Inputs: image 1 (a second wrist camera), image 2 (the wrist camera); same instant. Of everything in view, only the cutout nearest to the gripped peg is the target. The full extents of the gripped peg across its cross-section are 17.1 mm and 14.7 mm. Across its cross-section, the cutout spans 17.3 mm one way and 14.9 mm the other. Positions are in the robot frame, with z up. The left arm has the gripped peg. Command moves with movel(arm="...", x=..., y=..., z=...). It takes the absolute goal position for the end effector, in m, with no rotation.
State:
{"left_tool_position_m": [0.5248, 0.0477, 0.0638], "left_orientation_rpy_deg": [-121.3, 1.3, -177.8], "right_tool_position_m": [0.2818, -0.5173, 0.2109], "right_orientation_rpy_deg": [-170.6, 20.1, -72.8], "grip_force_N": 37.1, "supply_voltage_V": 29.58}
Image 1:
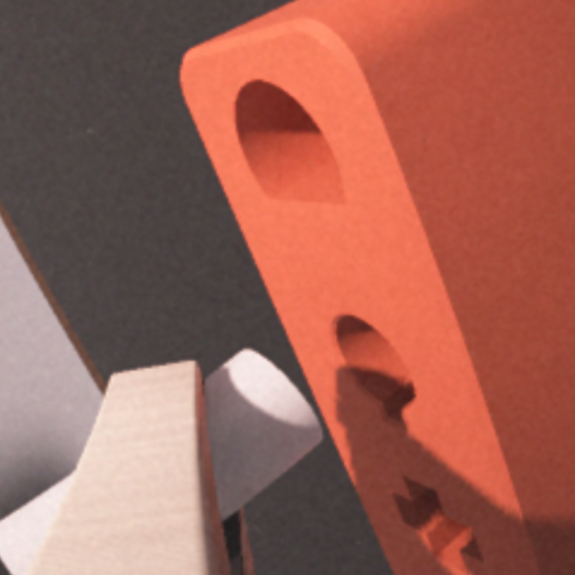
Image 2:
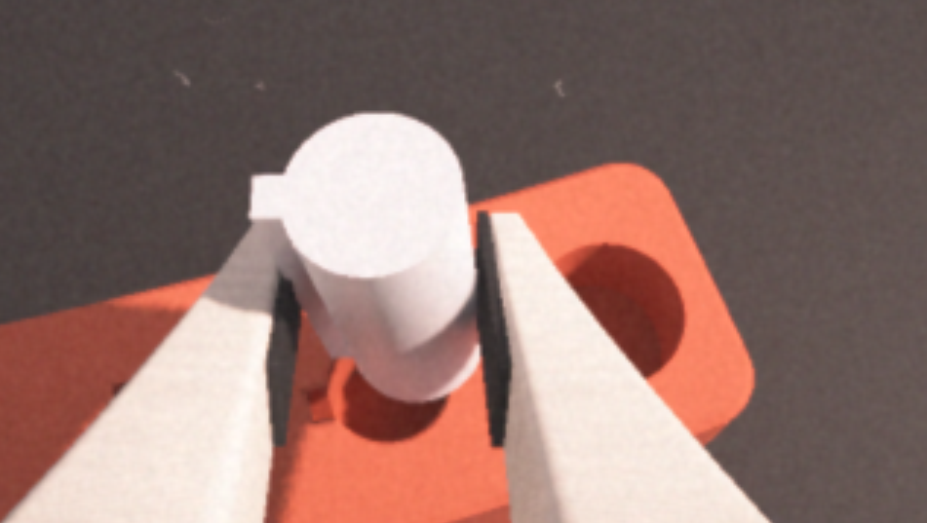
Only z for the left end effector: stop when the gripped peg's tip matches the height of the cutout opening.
movel(arm="left", x=0.5248, y=0.0477, z=0.0509)
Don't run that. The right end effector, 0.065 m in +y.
movel(arm="right", x=0.2818, y=-0.4523, z=0.2109)
